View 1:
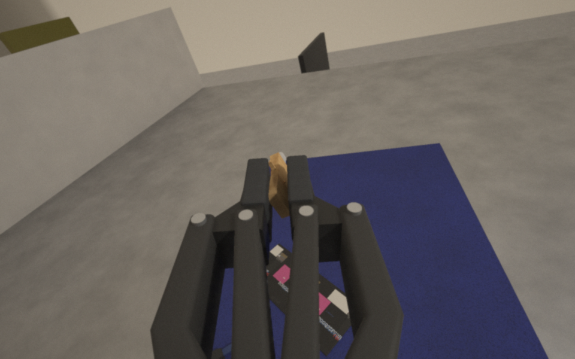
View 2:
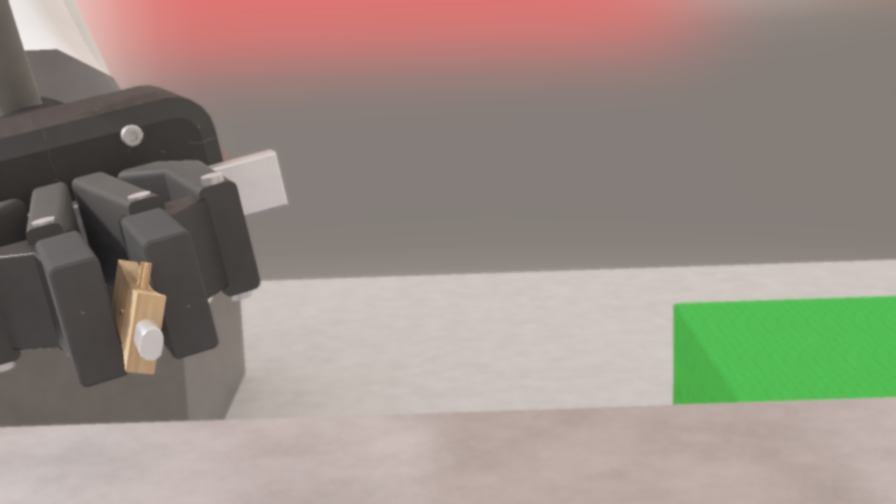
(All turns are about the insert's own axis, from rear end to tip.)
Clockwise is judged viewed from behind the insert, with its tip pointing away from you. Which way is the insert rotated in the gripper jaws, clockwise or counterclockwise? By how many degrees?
counterclockwise, 23 degrees

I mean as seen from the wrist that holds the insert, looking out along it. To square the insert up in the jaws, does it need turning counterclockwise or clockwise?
clockwise
